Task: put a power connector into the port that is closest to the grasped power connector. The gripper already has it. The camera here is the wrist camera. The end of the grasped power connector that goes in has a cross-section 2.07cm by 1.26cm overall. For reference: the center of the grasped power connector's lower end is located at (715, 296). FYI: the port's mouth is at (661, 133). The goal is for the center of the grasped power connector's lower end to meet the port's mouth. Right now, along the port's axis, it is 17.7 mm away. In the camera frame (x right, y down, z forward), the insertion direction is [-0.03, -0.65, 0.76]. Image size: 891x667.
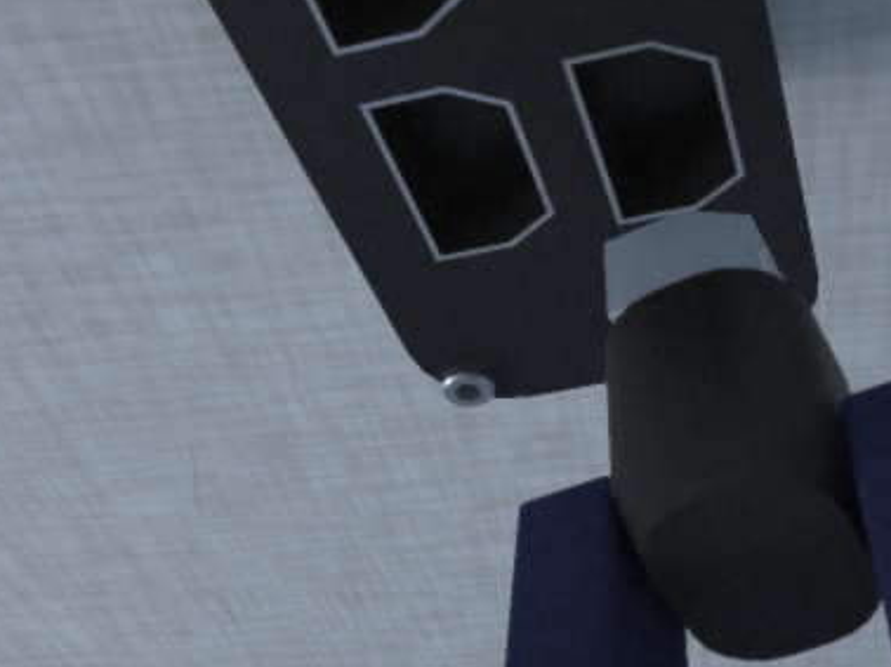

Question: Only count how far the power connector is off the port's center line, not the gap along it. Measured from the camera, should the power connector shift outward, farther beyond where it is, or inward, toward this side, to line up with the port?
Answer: Inward
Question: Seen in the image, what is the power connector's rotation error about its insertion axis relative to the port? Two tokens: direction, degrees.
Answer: anticlockwise 12
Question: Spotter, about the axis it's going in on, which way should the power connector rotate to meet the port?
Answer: Clockwise
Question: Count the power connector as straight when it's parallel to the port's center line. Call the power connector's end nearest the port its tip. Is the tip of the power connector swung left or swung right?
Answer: It's swung left.
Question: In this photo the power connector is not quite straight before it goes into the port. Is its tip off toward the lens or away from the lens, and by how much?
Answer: Away from the lens, 8°
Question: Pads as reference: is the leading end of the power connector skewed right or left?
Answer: left
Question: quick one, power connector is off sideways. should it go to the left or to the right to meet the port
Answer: to the left
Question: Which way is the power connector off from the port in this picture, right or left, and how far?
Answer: Right, 3.5 mm
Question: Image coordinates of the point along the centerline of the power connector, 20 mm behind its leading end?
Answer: (745, 463)
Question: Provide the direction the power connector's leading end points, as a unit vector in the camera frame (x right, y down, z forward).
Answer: [-0.04, -0.54, 0.84]
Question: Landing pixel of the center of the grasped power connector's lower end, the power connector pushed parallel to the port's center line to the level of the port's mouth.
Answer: (699, 168)
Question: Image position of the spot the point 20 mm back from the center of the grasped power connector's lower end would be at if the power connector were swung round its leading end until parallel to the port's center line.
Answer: (740, 487)
